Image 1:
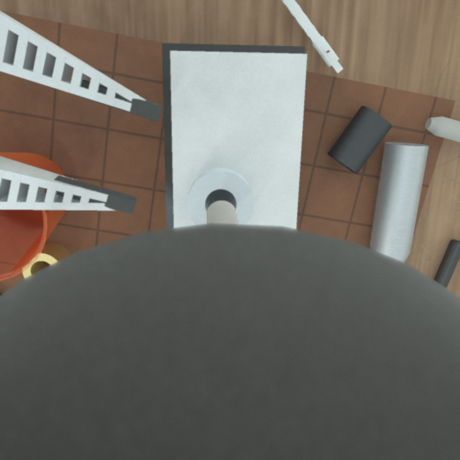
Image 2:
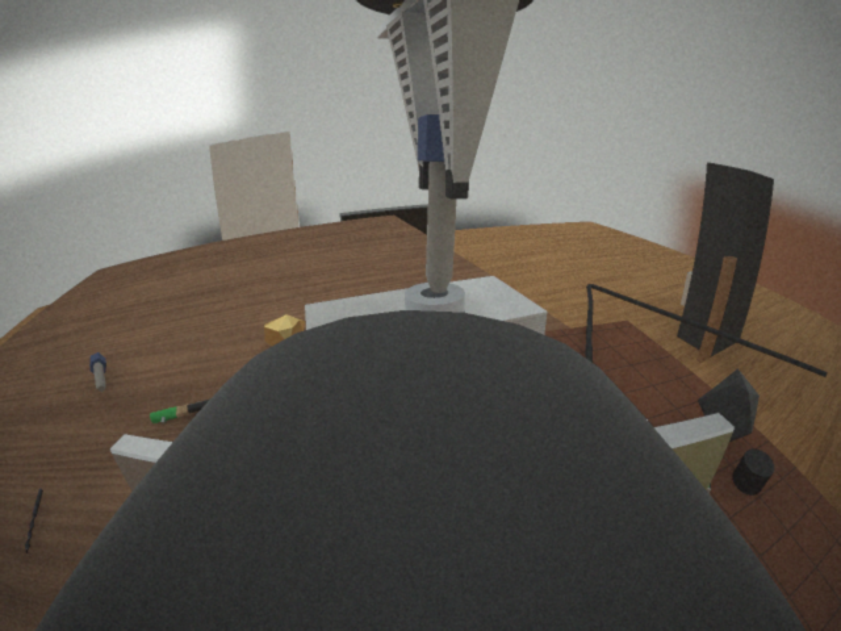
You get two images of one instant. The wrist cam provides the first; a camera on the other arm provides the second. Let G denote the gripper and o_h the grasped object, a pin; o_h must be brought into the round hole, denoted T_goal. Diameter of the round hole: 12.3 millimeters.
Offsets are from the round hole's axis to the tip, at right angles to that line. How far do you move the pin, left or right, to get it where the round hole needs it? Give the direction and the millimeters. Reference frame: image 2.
1.6 mm left
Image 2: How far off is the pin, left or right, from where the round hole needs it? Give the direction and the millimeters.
1.6 mm right
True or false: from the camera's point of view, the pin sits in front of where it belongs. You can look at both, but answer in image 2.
False
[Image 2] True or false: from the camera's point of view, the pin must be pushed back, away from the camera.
False
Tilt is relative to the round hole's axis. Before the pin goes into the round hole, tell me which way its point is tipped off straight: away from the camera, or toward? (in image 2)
Toward
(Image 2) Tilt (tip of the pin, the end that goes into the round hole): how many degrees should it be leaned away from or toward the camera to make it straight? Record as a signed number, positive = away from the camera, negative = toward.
2°
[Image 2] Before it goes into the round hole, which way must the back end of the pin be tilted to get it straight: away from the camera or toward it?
The back end must be tilted 2° toward the camera.
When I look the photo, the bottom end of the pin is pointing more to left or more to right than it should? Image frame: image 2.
left
